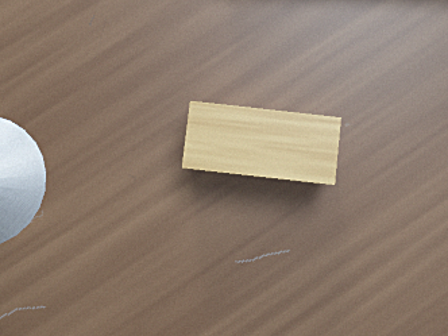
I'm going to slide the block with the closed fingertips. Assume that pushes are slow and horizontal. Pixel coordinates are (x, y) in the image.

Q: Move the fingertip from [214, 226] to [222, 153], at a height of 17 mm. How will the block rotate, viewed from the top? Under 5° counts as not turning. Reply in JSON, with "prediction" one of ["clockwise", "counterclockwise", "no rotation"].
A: {"prediction": "clockwise"}
